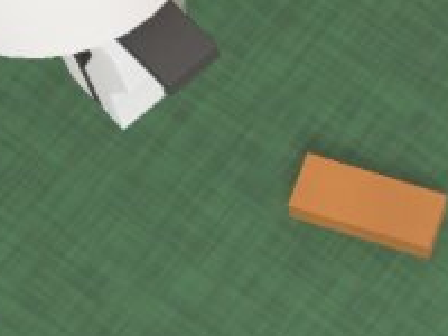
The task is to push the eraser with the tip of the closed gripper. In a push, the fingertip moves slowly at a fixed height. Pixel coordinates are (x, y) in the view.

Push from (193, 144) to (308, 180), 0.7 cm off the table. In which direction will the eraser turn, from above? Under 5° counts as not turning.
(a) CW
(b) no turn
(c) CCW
b
